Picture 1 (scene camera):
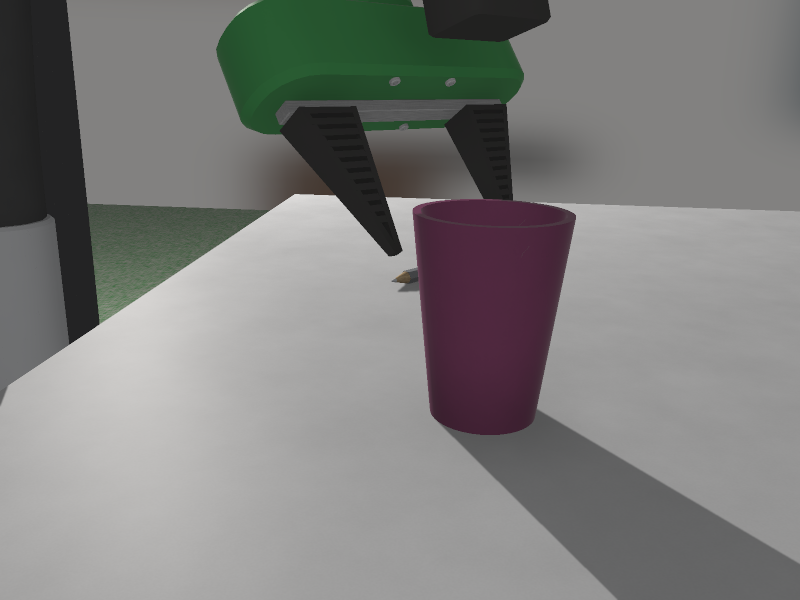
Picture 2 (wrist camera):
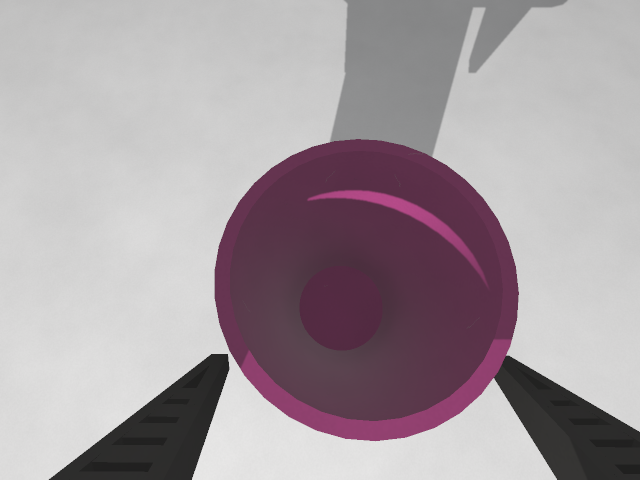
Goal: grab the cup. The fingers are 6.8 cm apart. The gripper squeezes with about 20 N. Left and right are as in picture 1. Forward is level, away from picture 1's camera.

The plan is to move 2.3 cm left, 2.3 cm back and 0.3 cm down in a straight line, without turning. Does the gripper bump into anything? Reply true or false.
true
